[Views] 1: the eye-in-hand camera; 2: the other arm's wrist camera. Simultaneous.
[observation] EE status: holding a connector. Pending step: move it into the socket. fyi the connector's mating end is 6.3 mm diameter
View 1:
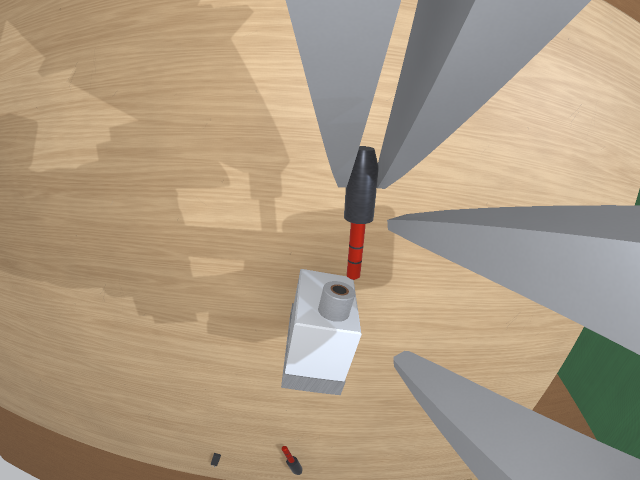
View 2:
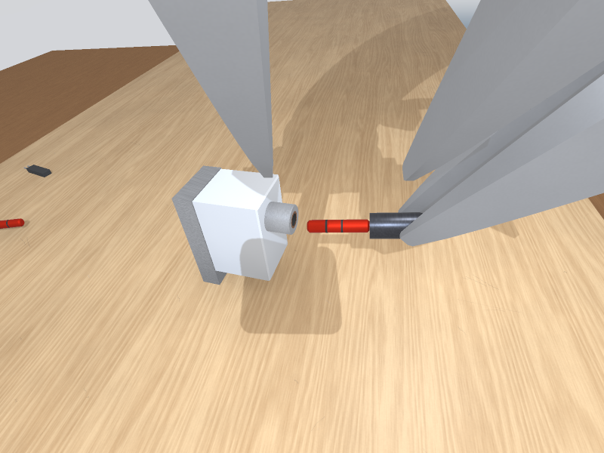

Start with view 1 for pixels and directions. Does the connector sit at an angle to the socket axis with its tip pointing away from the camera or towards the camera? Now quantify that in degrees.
away, 5°
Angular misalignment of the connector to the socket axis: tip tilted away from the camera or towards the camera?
away
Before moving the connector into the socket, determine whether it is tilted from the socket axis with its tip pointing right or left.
right
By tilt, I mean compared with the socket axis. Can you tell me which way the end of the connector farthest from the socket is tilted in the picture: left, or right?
Left
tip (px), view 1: [353, 277]
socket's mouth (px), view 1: [339, 289]
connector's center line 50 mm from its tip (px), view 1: [362, 171]
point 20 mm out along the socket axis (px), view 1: [349, 253]
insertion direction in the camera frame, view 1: [-0.19, 0.89, 0.42]
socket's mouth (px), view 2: [294, 219]
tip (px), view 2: [307, 226]
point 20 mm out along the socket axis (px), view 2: [332, 225]
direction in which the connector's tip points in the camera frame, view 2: [-0.98, 0.00, 0.20]
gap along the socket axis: 8.6 mm
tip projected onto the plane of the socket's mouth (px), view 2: [291, 224]
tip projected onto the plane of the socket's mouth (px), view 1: [348, 292]
